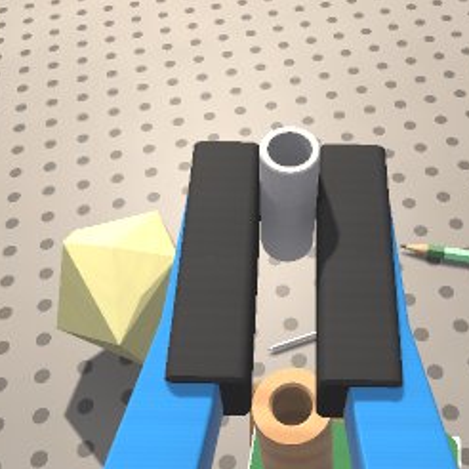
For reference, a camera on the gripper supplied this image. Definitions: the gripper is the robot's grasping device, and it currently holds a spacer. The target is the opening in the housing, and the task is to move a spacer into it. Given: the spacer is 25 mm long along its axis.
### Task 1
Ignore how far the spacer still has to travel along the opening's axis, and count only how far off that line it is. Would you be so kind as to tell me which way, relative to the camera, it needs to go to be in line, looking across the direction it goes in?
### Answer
Toward the camera
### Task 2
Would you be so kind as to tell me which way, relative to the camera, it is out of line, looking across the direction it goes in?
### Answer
Away from the camera
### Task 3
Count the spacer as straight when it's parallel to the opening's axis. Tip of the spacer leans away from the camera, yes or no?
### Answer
Yes
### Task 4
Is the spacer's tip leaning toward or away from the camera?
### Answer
It's leaning away from the camera.
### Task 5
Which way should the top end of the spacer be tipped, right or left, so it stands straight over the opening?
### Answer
It should be tipped left.
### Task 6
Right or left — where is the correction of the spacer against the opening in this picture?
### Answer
Left
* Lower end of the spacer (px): [287, 239]
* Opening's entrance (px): [291, 404]
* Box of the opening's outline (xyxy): [271, 385, 312, 424]
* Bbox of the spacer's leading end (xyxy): [261, 217, 313, 261]
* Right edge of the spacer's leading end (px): [313, 237]
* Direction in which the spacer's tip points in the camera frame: [-0.02, 0.61, 0.79]
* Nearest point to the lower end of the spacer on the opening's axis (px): [274, 248]
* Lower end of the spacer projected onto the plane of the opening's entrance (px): [301, 396]
